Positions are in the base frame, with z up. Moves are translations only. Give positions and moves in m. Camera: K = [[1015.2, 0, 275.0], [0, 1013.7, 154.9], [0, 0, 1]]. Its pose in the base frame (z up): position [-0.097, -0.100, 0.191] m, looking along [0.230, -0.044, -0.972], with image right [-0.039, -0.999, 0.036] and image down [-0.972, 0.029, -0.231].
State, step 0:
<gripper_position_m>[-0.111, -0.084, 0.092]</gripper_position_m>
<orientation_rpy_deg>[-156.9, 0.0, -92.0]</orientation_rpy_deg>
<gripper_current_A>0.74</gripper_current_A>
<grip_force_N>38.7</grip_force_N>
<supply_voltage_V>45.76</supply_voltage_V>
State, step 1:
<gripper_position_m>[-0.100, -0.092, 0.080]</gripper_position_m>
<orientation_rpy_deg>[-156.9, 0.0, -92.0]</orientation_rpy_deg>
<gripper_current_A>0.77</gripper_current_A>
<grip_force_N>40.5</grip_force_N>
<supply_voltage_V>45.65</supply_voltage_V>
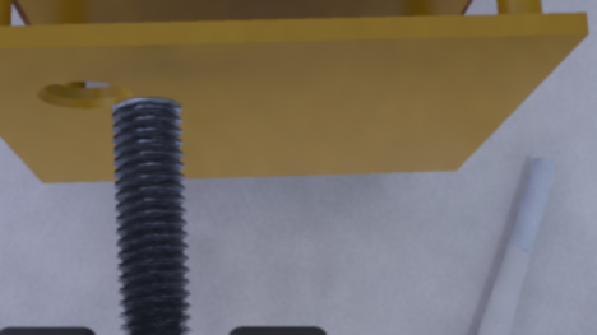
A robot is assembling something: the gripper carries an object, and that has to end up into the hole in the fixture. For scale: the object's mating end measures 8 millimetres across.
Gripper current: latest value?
0.77 A
